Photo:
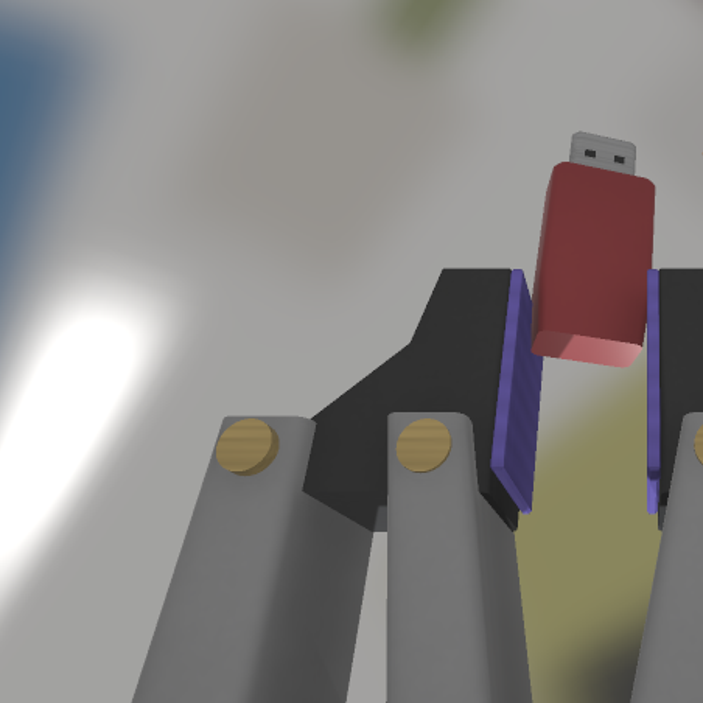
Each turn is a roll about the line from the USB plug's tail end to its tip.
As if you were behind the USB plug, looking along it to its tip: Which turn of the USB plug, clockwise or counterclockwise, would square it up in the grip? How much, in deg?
16 deg counterclockwise
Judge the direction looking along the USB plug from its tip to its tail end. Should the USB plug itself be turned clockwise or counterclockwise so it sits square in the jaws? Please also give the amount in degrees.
16 deg clockwise
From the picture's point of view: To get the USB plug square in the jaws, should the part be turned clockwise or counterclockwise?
Counterclockwise
